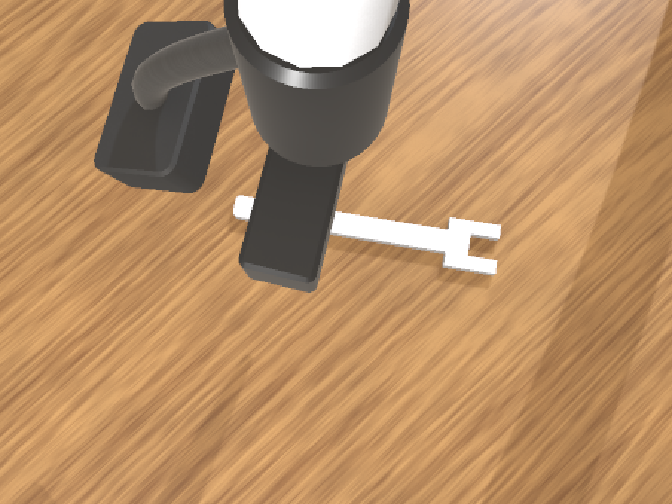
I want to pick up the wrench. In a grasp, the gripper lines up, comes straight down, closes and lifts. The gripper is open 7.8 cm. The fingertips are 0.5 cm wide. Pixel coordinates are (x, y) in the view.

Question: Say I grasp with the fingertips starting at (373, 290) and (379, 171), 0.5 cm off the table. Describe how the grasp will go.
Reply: It's held firmly, and lifts cleanly.
